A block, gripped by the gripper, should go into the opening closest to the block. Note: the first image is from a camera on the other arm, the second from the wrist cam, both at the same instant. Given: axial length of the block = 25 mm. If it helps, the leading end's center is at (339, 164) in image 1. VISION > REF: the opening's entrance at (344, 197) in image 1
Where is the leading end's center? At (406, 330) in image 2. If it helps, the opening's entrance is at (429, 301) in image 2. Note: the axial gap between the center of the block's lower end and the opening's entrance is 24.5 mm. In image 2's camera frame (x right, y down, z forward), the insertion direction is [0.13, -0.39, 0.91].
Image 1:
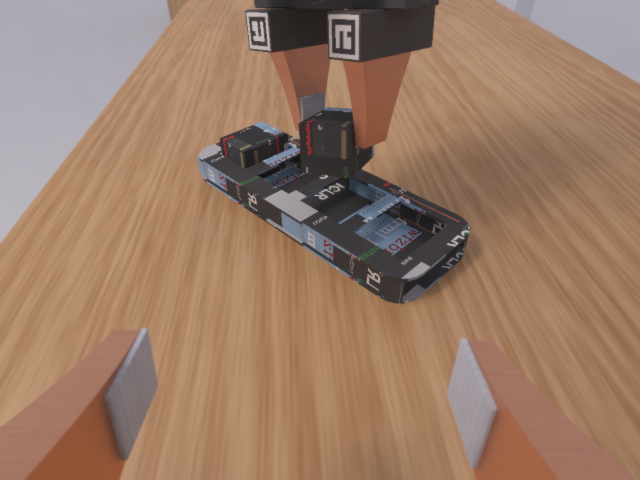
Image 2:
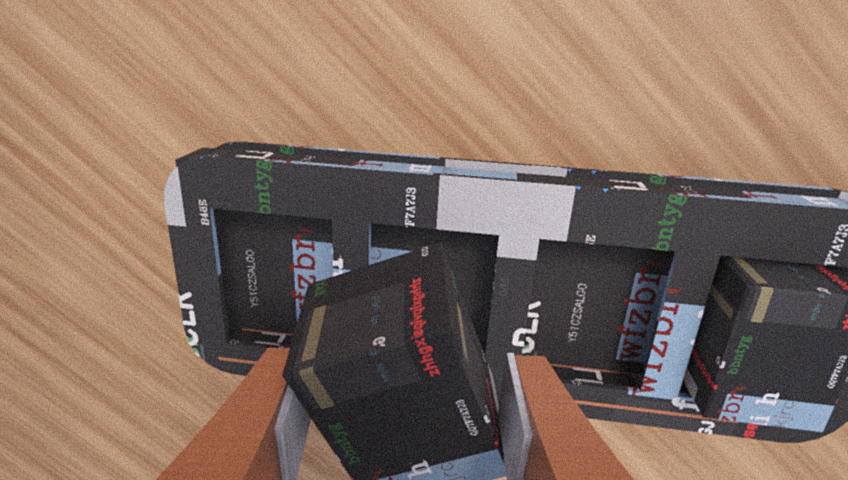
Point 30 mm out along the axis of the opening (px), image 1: (345, 149)
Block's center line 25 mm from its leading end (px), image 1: (338, 115)
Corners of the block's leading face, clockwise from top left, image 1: (303, 172), (329, 152), (373, 157), (351, 178)
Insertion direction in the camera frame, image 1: [0.01, 0.77, 0.63]
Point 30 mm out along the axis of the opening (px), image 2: (411, 376)
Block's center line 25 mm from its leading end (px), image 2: (405, 431)
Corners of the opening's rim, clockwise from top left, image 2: (369, 222), (499, 234), (483, 373), (368, 359)
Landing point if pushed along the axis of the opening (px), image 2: (421, 276)
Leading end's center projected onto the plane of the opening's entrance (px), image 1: (338, 203)
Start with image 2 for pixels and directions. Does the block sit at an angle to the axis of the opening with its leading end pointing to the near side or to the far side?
Near side
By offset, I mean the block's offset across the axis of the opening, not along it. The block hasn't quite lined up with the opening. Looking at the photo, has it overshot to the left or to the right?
It has overshot to the left.
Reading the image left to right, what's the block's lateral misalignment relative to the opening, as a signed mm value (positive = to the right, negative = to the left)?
-3.4 mm
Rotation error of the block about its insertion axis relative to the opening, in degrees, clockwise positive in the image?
-22
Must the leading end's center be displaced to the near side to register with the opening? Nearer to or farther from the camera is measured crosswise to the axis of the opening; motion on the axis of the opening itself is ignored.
No
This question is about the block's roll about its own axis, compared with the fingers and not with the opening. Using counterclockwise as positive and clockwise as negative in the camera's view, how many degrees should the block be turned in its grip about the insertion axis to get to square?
-22°
